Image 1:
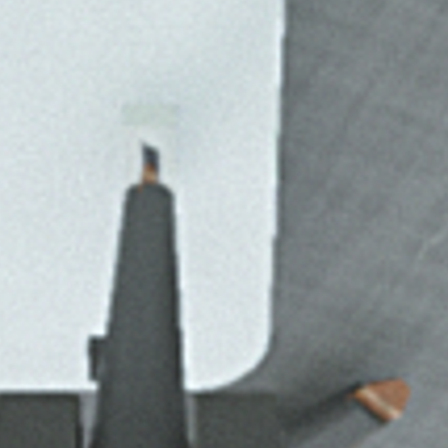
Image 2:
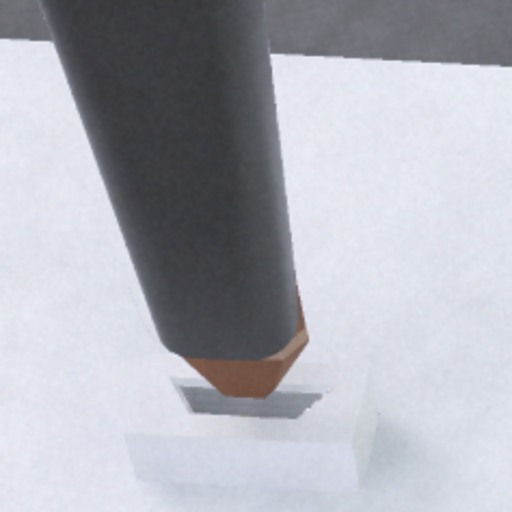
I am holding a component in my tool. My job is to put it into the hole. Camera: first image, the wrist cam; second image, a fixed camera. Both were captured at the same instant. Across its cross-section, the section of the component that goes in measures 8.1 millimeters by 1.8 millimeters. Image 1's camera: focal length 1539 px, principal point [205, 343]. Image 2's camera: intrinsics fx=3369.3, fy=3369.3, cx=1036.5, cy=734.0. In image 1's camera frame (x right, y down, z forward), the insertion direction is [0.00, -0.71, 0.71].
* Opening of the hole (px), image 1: [151, 171]
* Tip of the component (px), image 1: [151, 174]
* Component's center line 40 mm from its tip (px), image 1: [141, 425]
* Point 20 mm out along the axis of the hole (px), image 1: [146, 286]
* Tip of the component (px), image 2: [245, 392]
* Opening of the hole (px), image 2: [247, 399]
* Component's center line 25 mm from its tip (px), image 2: [169, 67]
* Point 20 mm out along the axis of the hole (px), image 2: [188, 145]
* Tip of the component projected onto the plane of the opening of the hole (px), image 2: [247, 399]
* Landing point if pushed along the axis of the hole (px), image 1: [151, 171]
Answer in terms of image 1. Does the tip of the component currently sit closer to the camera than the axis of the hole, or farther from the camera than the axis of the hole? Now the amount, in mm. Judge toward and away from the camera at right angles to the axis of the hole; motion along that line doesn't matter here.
0.0 mm
